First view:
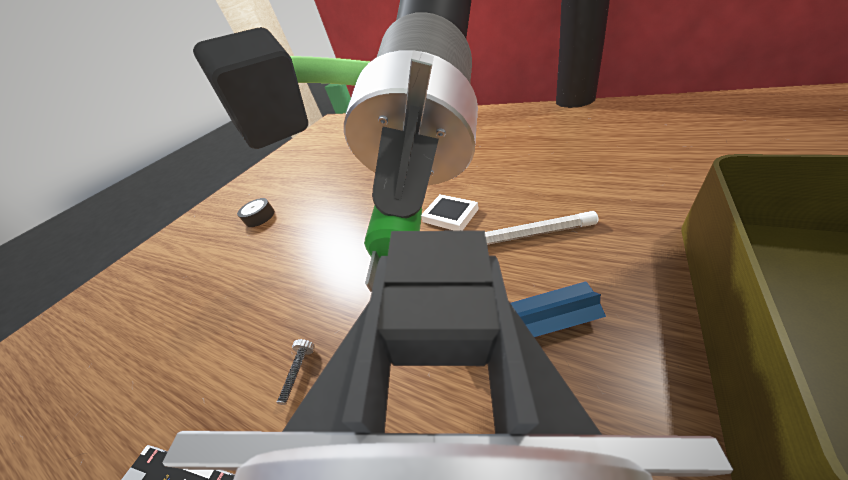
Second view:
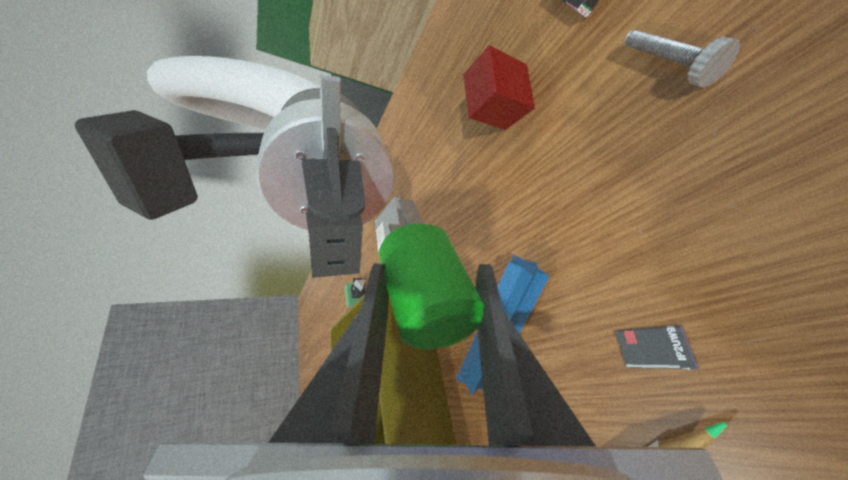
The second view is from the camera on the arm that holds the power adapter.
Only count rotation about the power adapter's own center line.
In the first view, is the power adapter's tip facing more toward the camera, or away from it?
Toward
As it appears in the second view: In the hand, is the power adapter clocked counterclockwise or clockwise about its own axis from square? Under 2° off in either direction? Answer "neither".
Clockwise
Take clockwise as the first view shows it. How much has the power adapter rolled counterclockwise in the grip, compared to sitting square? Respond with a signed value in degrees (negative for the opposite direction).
+23
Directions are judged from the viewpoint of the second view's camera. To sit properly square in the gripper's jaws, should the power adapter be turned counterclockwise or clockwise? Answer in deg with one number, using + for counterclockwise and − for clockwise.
+23
